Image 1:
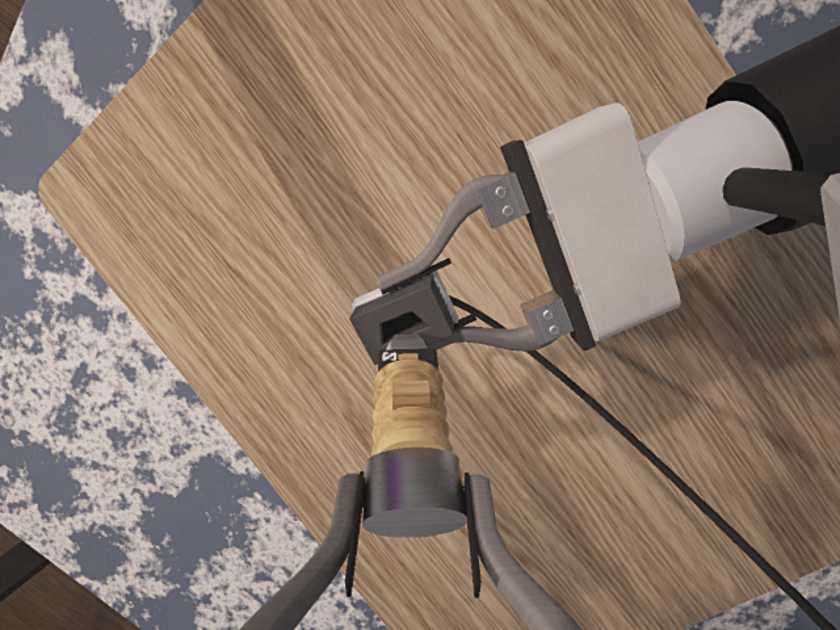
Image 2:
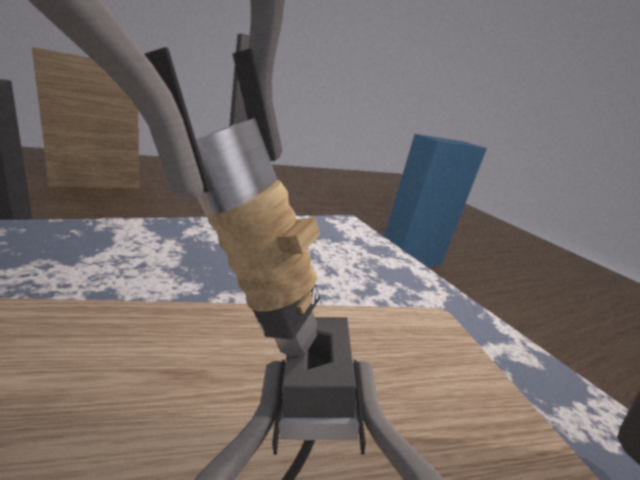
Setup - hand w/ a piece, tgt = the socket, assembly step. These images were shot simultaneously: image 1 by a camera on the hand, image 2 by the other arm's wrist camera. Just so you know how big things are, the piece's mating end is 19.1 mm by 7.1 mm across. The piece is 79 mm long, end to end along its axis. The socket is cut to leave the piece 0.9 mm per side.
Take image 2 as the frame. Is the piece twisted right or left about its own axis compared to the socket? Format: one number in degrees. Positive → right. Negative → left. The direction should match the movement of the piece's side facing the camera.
-26
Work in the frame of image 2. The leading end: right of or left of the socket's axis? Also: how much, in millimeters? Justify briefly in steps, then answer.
Leading end at (305, 343), socket at (319, 347)
Gap along the axis ≈ 1.6 mm
Pushed straight in, it lands at (305, 347)
Its miss has a component of 13.8 px left
Scale that way ≈ 2.68 px/mm
Offset = 13.8 / 2.68 = 5.1 mm
So: 5.1 mm left
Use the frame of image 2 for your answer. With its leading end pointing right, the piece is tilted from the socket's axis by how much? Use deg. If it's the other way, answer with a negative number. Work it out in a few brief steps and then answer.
Leading end at (305, 343)
50 mm back along its center line: (255, 223)
If it were straight, that would be at (302, 217)
The difference has a component of 47.3 px left
At about 3.19 px/mm, that's 47.3 / 3.19 = 14.8 mm
Its back end leans asin(14.8 / 50) = 17° that way, so its leading end points right
So: 17
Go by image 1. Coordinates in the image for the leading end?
(406, 339)
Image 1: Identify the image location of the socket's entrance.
(401, 327)
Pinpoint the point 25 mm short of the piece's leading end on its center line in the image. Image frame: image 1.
(408, 382)
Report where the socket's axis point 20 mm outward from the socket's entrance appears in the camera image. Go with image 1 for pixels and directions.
(395, 348)
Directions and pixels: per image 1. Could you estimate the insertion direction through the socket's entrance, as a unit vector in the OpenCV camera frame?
[0.07, -0.38, 0.92]
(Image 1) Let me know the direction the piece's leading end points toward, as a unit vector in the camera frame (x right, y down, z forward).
[-0.06, -0.61, 0.79]
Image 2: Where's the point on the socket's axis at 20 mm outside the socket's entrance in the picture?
(319, 302)
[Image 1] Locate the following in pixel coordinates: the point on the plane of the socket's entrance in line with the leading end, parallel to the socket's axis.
(406, 337)
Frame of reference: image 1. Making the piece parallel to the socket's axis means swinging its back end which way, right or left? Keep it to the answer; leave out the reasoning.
left
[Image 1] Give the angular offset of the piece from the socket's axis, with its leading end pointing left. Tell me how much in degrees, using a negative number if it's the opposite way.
11
